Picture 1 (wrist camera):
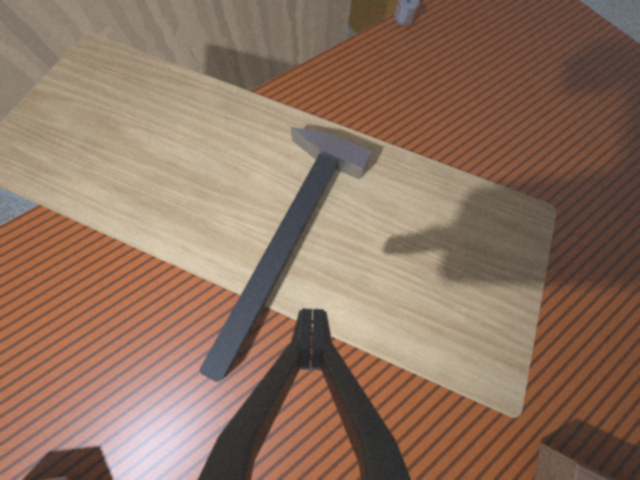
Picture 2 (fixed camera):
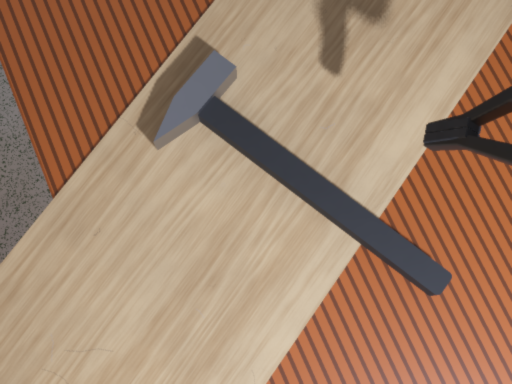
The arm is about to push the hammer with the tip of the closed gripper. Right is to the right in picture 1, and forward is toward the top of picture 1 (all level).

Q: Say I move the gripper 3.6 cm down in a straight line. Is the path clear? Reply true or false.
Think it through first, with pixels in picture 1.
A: Path of the gripper's tip: (312, 317) to (312, 317)
Height above the table: 8.5 cm to 4.9 cm
Nothing is in the way.
Answer: true
